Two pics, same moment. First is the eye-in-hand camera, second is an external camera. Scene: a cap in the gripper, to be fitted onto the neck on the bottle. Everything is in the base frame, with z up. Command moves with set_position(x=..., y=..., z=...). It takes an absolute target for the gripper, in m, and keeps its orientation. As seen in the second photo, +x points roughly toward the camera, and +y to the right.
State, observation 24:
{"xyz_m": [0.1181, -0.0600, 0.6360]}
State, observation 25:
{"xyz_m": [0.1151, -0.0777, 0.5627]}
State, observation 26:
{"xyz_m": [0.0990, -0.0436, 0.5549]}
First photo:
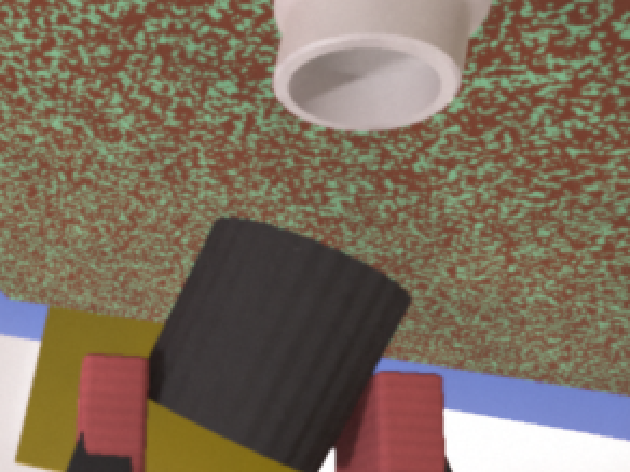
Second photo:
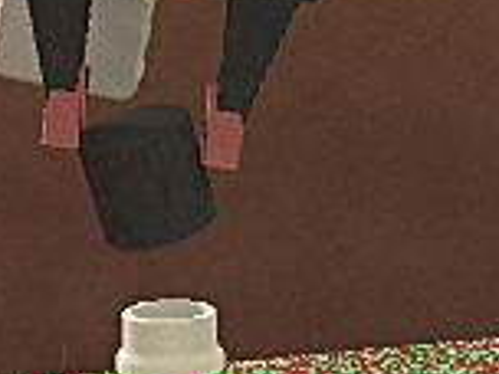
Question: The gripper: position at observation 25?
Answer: [0.1151, -0.0777, 0.5627]
